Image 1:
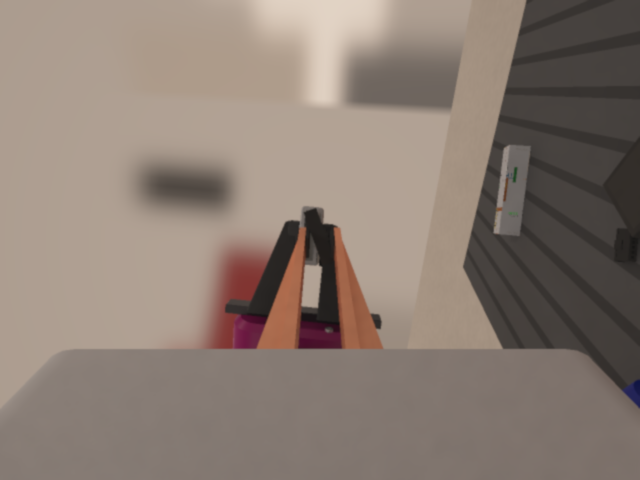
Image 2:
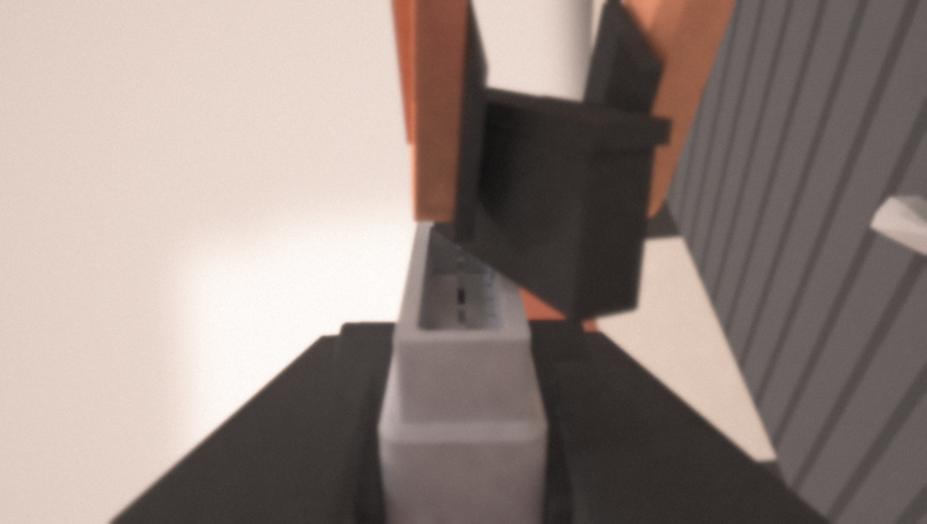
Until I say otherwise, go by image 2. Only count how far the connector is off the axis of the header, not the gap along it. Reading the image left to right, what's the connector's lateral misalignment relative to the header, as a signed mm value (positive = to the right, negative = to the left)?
+5.8 mm
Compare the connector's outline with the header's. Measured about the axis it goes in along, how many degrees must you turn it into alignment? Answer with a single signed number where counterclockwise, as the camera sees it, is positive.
-25.3 degrees
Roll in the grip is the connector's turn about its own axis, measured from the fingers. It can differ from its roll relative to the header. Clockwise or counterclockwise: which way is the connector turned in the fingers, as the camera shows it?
counterclockwise
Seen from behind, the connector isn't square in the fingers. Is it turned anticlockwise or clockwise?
anticlockwise
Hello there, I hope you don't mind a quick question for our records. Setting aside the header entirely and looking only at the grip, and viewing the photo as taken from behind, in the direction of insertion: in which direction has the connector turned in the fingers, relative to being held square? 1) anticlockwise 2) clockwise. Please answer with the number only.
1
